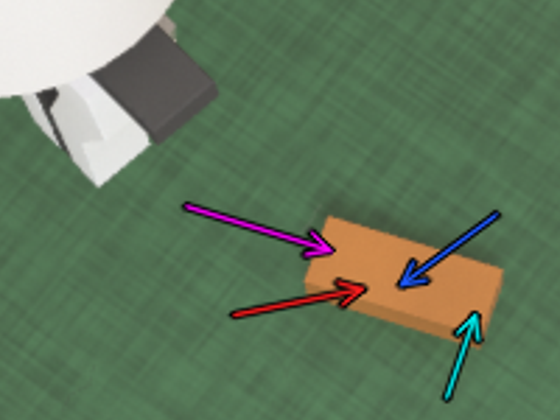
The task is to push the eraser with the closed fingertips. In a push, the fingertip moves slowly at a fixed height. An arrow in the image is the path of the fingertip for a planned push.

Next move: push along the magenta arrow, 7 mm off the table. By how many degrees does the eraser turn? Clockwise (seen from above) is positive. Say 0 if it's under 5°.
0
